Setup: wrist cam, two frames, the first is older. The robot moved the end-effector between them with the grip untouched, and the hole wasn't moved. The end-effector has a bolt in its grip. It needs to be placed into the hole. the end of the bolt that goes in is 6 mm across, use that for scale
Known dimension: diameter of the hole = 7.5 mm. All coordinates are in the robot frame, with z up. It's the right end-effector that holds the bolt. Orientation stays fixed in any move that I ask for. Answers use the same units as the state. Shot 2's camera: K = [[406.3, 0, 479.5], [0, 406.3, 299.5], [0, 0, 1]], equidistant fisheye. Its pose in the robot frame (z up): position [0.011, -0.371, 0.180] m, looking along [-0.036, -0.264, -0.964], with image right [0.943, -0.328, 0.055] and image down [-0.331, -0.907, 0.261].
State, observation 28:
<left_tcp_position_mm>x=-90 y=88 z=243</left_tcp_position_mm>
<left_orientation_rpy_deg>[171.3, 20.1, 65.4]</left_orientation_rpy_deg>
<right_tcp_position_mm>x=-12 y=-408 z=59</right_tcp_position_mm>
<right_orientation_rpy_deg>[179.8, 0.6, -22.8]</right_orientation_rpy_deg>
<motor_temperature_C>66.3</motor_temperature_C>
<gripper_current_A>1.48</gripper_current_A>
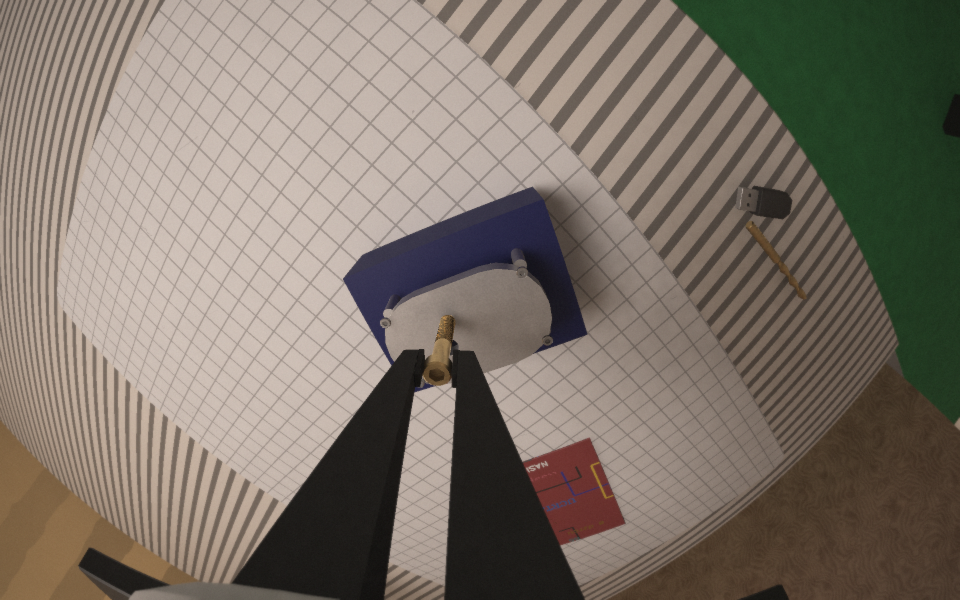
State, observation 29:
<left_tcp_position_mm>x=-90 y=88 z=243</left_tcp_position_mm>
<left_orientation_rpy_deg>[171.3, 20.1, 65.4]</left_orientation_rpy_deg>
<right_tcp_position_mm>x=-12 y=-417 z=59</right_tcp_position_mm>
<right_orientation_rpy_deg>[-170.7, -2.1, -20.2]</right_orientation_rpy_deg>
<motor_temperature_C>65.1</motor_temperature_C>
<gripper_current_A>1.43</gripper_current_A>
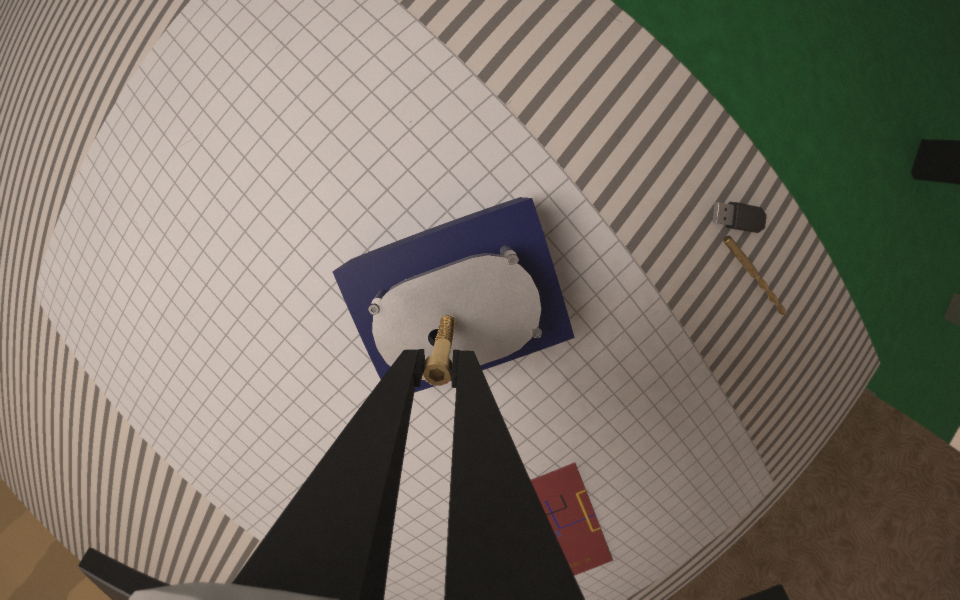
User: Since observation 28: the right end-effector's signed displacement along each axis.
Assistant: x=0 y=-9 z=0
